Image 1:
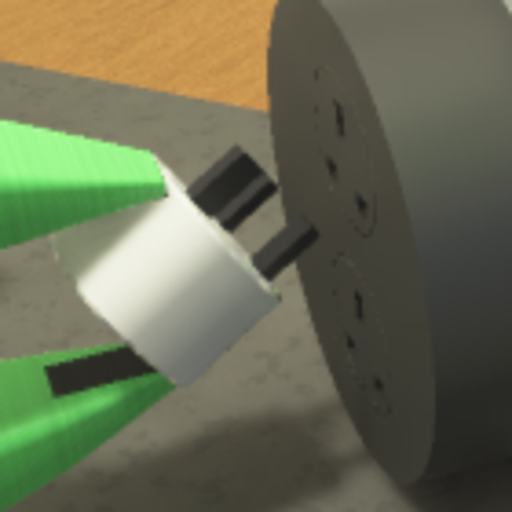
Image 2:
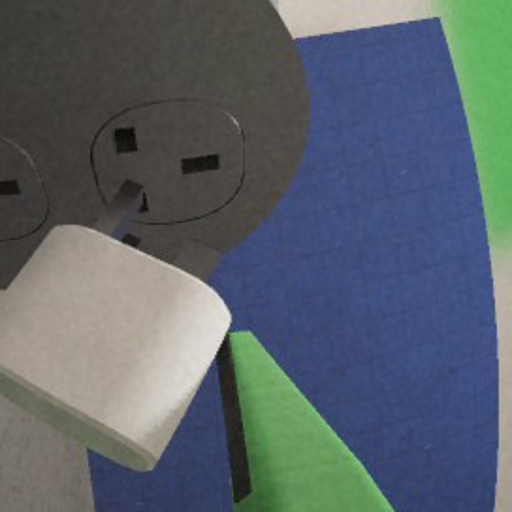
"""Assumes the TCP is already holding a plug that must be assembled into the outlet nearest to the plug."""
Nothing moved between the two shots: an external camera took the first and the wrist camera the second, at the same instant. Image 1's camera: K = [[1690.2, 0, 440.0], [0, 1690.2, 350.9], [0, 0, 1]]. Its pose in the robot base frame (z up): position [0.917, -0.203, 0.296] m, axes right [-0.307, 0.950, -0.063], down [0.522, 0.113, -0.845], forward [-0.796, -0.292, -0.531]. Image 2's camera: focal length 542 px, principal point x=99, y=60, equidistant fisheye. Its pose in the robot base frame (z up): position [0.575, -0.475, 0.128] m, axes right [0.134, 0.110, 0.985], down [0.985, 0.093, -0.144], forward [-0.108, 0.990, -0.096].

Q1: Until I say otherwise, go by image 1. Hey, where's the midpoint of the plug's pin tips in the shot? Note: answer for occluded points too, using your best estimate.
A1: x=268, y=176

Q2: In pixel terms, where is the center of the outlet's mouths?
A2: x=343, y=151

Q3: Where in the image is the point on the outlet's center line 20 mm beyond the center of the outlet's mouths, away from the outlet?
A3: x=260, y=169

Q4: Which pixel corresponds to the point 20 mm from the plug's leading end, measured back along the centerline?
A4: x=203, y=235

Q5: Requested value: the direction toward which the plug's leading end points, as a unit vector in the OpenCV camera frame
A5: [0.74, -0.67, 0.00]

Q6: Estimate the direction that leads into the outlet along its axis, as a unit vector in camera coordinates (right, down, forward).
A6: [0.93, -0.24, 0.27]

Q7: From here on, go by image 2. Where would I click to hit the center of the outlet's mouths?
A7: x=170, y=168

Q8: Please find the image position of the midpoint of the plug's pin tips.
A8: x=173, y=234

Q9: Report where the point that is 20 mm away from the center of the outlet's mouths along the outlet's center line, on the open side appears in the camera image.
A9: x=178, y=233

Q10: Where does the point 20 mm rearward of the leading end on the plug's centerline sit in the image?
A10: x=129, y=308

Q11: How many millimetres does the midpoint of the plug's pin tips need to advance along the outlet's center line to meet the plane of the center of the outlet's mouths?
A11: 19 mm

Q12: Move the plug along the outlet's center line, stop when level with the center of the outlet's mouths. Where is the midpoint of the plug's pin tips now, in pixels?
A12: x=165, y=174

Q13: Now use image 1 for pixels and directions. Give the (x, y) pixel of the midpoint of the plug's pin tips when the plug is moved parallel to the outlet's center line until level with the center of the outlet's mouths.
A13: x=346, y=159

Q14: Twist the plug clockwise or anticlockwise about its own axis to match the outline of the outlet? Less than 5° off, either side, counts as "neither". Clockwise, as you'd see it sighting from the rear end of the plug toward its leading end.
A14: Anticlockwise

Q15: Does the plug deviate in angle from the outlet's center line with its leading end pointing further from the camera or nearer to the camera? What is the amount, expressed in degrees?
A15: Nearer, 12°

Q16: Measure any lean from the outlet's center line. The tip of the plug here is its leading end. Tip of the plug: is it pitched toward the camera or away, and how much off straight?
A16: Toward, 12°

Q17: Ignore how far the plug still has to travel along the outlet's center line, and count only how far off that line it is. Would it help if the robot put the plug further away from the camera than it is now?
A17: Yes

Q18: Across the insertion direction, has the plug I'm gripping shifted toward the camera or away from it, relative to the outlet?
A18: It has shifted toward the camera.

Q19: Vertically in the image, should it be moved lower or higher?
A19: Higher

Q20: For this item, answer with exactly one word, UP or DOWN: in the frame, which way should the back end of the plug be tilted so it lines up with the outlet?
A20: UP

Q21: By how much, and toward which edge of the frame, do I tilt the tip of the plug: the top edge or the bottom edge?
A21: 29° toward the bottom edge
